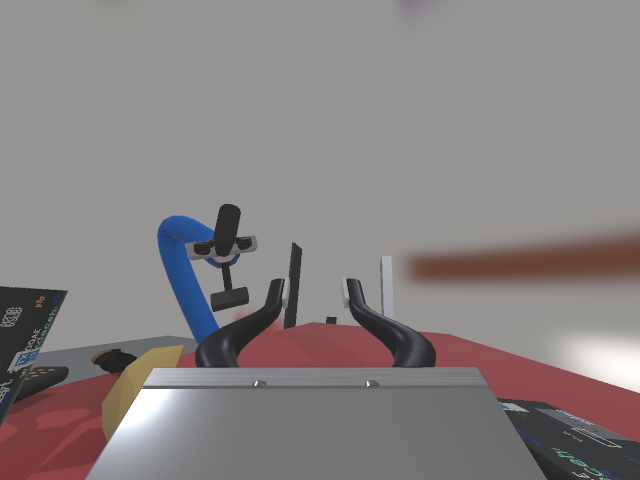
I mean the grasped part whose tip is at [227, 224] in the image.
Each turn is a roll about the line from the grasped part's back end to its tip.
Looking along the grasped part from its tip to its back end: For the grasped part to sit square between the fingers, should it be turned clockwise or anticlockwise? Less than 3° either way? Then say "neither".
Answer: anticlockwise
